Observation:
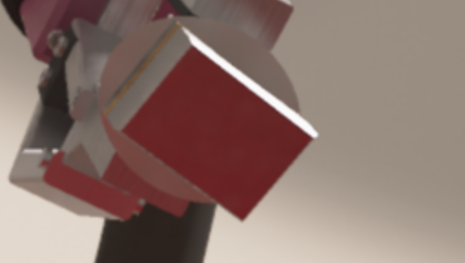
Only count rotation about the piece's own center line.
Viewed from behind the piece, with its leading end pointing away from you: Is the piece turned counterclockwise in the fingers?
Yes
